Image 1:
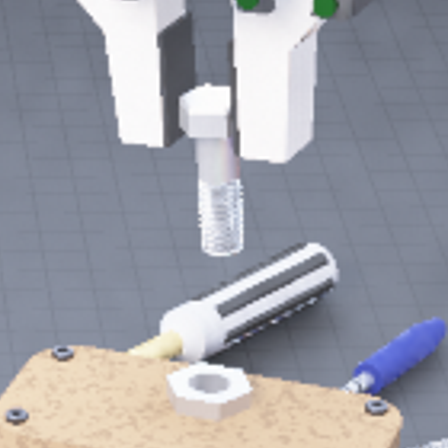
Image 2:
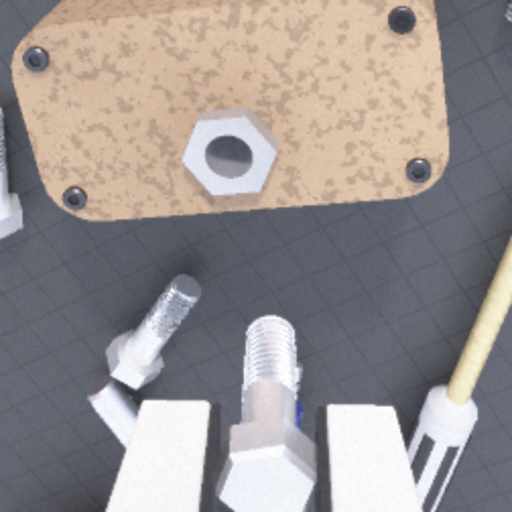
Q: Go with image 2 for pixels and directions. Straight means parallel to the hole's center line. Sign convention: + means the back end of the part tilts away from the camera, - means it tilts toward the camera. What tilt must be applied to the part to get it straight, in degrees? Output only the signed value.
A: +3
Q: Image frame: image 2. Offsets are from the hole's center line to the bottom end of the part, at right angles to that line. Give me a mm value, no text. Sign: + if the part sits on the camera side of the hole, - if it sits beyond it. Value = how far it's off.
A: -20.7
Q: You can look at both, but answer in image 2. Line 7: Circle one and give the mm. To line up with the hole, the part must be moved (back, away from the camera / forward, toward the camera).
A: Forward, toward the camera, 20.7 mm
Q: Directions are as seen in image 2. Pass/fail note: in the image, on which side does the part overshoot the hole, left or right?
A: Right
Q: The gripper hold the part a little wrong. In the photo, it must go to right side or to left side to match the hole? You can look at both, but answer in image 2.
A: Left side
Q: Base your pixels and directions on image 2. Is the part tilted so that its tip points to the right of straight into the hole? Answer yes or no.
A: no
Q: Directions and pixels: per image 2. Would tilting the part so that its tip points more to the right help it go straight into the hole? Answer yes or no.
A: yes
